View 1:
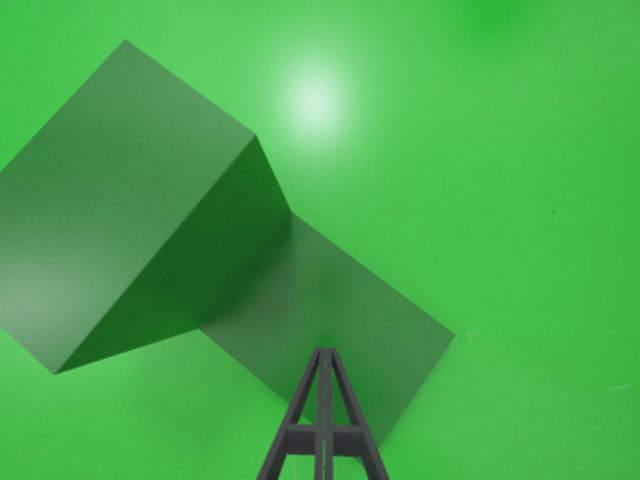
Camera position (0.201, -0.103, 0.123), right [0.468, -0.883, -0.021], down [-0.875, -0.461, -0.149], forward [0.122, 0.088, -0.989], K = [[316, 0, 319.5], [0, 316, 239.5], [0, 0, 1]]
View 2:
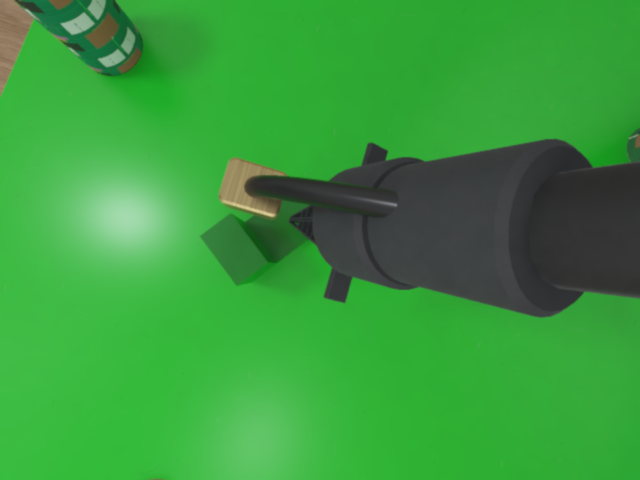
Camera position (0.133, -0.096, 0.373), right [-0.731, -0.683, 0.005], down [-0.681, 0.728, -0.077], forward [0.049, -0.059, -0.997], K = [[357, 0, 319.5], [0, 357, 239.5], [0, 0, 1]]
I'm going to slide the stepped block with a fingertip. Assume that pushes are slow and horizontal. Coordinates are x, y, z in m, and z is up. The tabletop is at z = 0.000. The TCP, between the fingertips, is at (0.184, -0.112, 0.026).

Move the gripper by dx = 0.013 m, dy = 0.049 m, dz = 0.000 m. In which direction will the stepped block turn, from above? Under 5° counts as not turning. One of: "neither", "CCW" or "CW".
neither
